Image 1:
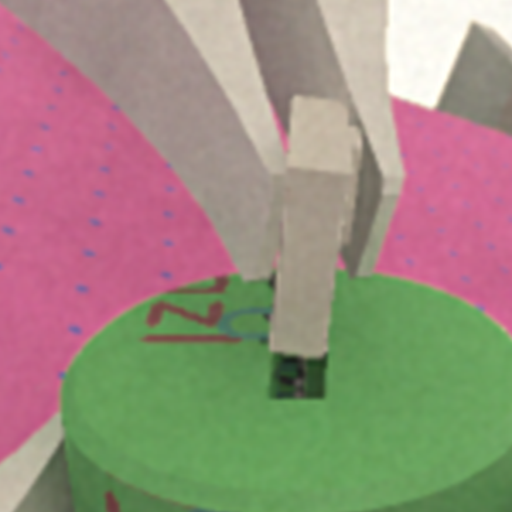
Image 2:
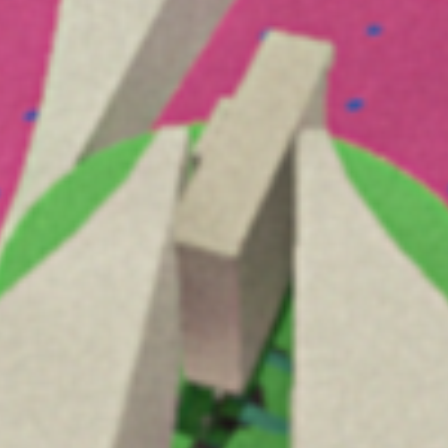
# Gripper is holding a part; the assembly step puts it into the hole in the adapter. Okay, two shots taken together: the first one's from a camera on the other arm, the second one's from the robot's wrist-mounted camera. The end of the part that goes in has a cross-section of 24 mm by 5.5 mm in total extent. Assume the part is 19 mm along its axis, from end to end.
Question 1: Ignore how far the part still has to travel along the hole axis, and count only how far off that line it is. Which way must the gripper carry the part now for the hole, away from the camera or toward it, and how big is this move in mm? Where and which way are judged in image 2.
Toward the camera, 1.8 mm.
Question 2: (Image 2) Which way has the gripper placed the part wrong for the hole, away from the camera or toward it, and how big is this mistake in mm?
Away from the camera, 1.8 mm.
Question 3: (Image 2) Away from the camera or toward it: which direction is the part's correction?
Toward the camera.
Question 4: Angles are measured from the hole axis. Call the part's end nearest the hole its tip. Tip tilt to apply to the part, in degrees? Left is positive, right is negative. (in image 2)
+8°
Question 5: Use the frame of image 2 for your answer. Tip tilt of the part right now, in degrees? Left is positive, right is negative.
-8°
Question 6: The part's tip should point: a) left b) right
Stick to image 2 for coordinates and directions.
a
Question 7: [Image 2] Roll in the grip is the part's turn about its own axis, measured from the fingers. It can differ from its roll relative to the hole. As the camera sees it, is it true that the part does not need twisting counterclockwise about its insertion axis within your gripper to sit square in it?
No
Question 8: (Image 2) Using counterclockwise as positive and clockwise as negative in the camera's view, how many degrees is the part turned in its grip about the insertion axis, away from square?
-18°
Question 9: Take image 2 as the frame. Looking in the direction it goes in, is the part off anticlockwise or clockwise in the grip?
clockwise
